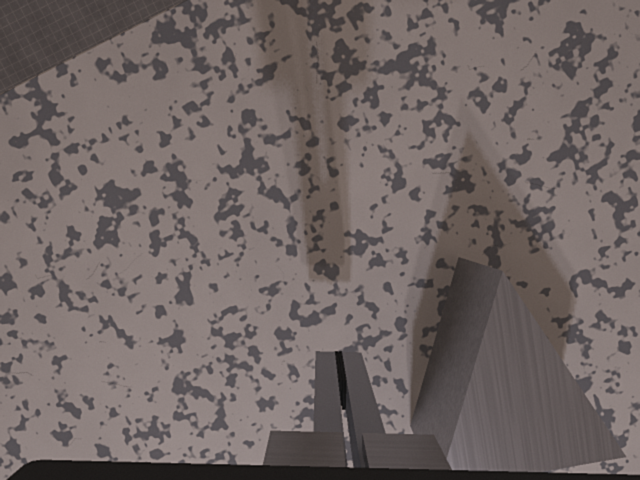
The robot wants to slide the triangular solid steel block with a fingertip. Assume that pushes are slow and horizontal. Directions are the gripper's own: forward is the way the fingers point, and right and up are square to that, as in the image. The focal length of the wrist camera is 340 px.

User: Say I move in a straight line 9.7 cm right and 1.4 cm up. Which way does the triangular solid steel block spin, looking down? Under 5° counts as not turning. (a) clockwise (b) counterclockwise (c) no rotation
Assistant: a

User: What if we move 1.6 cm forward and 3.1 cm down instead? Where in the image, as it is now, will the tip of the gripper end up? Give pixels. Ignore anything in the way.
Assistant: (334, 409)

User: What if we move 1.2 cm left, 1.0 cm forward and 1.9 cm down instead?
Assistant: (309, 392)

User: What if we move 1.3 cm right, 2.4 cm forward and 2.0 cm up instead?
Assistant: (362, 304)

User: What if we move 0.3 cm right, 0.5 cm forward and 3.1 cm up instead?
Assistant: (345, 290)

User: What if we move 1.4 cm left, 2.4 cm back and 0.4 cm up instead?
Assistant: (303, 381)
